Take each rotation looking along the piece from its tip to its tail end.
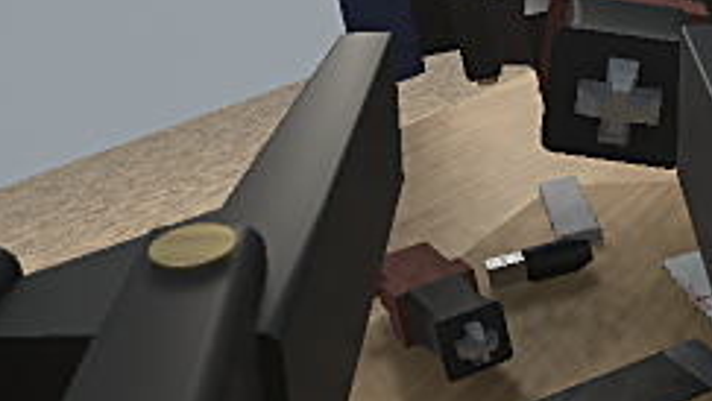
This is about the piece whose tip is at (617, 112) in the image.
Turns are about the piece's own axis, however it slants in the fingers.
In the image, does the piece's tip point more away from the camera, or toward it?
Toward
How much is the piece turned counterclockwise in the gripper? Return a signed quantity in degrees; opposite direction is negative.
-19
